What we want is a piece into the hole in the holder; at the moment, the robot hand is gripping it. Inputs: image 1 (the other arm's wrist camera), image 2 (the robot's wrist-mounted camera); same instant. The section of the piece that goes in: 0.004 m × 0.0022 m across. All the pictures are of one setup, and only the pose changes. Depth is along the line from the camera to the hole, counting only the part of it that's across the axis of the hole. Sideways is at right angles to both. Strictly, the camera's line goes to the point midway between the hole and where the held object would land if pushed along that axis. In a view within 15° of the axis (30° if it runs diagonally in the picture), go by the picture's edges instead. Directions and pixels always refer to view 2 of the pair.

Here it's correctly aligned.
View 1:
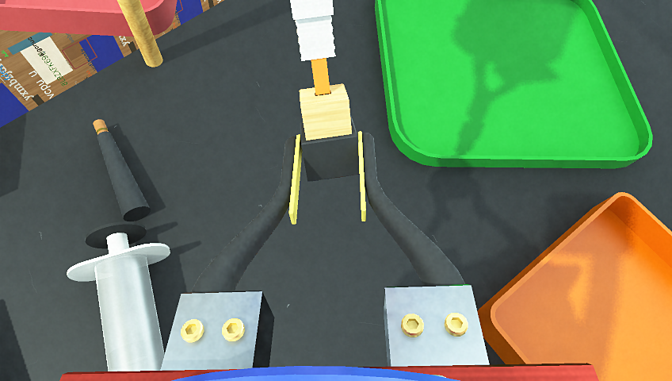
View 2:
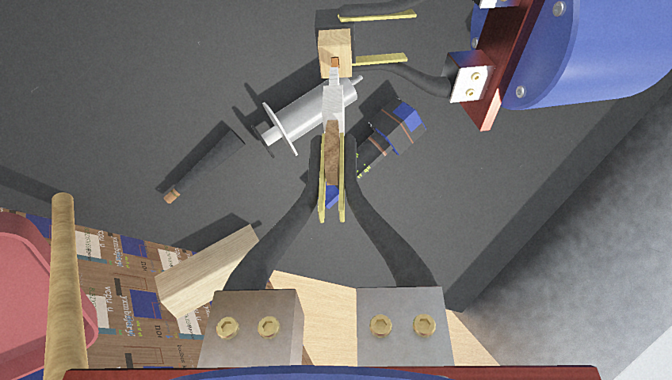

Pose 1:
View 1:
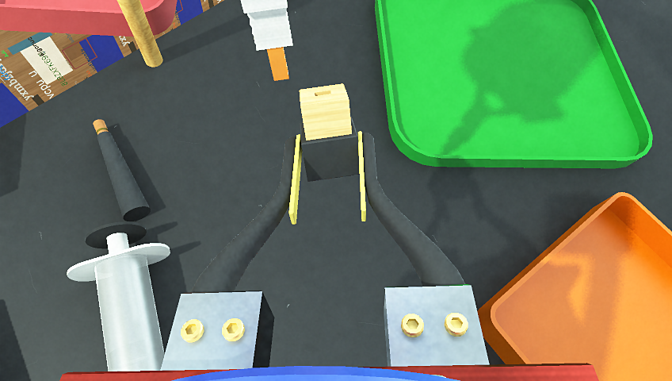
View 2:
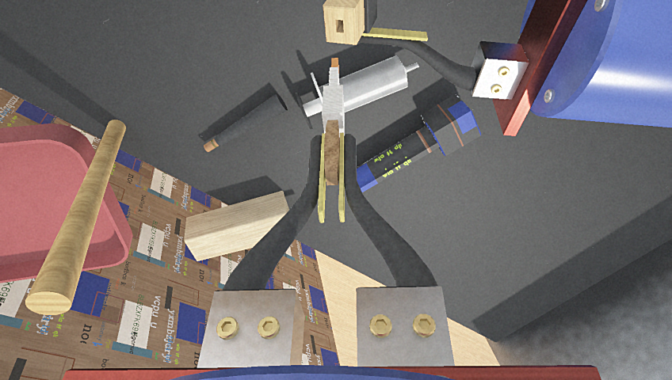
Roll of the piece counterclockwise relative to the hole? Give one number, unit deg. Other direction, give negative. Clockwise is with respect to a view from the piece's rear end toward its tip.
0
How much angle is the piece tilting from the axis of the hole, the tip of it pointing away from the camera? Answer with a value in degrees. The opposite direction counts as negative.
9
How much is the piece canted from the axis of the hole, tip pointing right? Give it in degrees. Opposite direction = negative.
-15
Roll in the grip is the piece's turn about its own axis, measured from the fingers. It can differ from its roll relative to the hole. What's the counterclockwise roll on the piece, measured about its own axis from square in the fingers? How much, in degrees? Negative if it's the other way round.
0
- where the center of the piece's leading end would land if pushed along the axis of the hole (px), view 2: [340, 54]
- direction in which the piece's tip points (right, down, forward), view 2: [0.02, -0.76, 0.65]
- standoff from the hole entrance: 0.0058 m

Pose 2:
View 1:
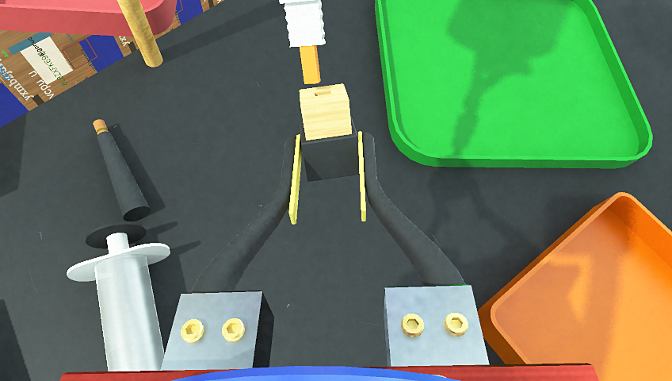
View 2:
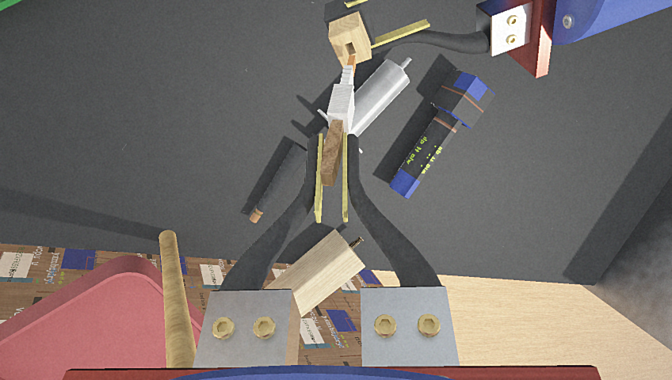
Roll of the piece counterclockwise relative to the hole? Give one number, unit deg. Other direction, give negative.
-18
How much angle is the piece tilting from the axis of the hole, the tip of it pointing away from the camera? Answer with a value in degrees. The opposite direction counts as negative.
-2
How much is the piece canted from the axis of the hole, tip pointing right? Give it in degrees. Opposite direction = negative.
8
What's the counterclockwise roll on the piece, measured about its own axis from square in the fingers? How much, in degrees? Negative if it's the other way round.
0
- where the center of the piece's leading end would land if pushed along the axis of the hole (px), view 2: [352, 54]
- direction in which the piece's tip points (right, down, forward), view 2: [0.15, -0.78, 0.61]
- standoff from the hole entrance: 0.0033 m

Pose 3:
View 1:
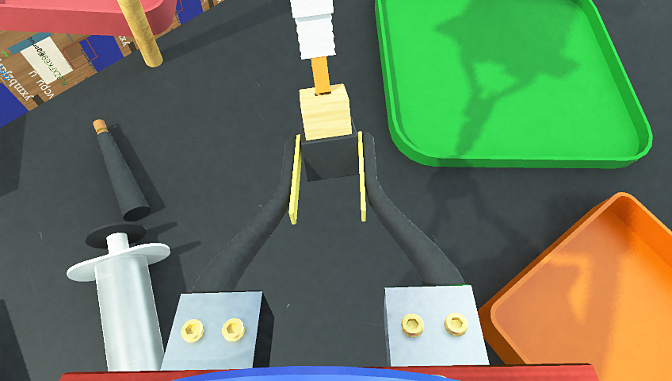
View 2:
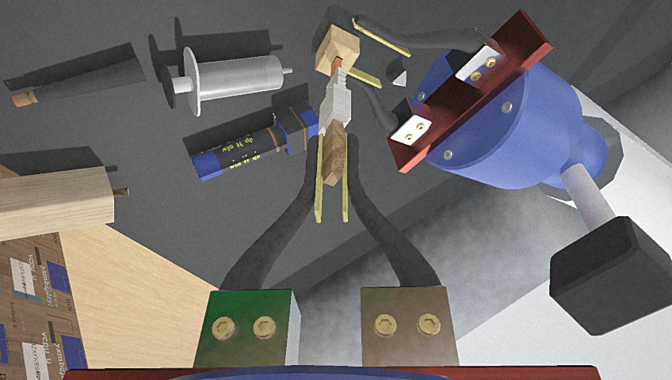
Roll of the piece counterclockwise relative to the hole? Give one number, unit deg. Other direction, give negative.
0
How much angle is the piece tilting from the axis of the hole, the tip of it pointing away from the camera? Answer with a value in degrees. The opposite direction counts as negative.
0
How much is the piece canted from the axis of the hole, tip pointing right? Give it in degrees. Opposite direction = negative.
0
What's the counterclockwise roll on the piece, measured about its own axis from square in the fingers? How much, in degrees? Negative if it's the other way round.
-32
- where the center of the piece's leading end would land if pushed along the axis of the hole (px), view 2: [336, 61]
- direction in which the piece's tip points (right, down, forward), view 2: [0.02, -0.76, 0.64]
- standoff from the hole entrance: 0.0005 m

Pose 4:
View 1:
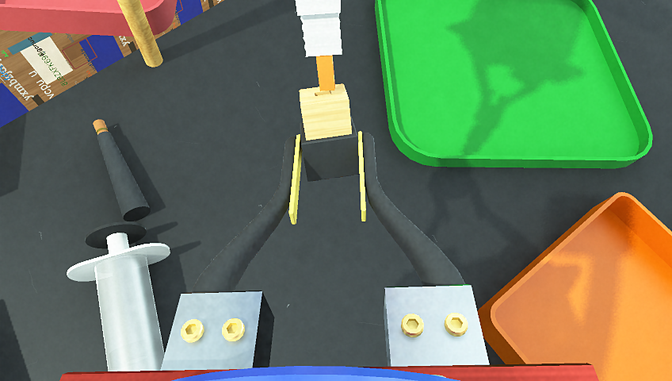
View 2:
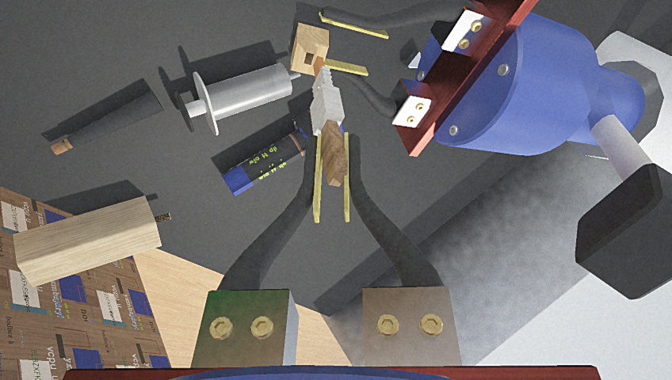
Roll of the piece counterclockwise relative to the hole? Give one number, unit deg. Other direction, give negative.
-8
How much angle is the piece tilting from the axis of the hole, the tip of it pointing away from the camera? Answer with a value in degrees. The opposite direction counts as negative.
-1
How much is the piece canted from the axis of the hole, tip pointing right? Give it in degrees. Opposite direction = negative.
-7
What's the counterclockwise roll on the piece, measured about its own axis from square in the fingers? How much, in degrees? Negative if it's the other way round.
-28
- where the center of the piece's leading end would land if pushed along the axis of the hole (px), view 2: [318, 57]
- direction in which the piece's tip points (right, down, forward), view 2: [-0.12, -0.77, 0.62]
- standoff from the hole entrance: 0.0022 m

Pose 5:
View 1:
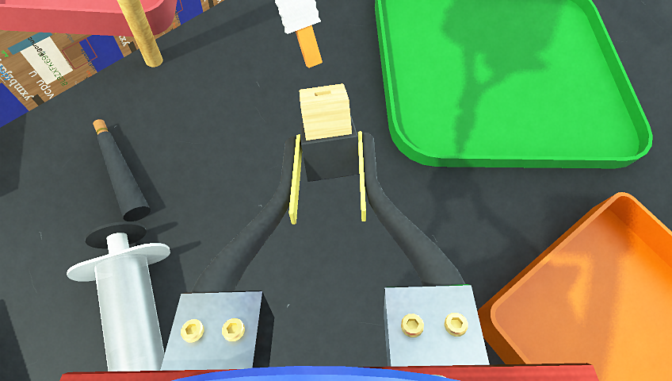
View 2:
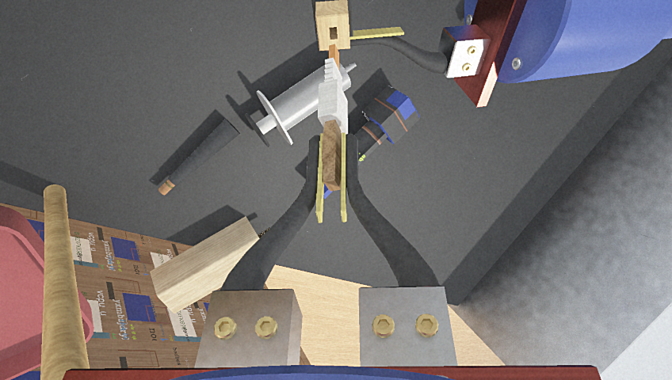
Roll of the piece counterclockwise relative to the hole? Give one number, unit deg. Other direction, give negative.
15
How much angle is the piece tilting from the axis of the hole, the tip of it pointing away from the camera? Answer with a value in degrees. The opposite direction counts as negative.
-9
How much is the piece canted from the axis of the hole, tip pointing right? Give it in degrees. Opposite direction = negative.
2
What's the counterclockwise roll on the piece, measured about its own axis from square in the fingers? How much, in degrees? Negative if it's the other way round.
15
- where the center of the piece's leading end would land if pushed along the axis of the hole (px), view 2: [333, 36]
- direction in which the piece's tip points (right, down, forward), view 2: [0.01, -0.85, 0.52]
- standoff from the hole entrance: 0.0082 m
